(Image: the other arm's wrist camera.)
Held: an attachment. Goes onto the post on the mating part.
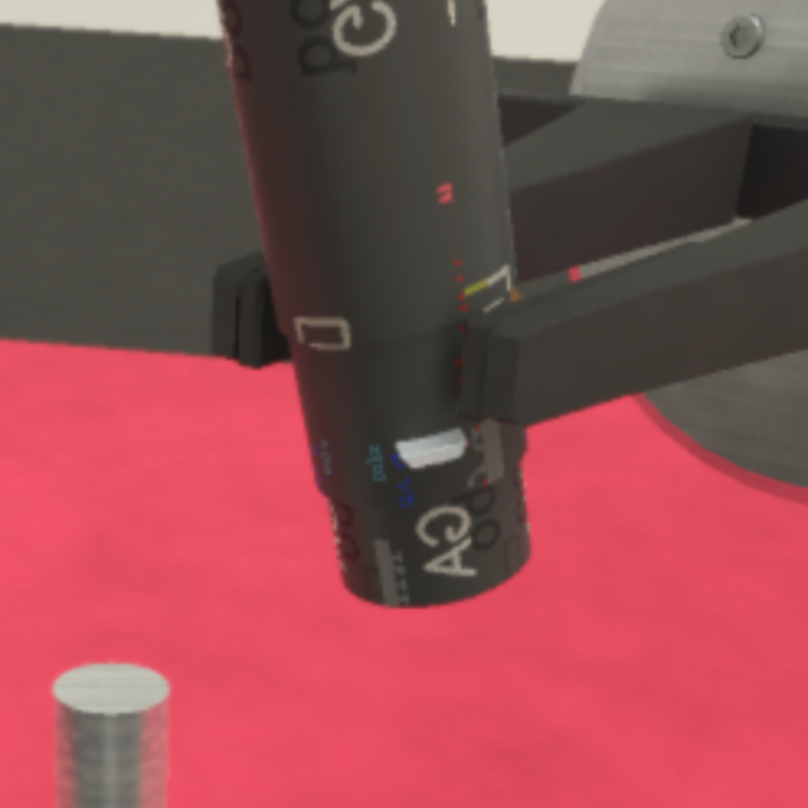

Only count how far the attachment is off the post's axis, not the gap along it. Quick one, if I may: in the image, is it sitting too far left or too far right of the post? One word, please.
right

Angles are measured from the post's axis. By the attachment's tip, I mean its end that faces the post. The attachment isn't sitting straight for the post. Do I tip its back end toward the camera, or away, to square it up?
Away

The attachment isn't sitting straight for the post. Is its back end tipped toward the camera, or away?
Toward

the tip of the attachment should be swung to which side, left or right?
left

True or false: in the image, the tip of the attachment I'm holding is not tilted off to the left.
True

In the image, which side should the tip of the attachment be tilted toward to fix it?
Left

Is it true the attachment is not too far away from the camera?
No

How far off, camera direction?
15.7 mm too far from the camera.

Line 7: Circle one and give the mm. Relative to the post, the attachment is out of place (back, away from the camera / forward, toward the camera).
Back, away from the camera, 15.7 mm
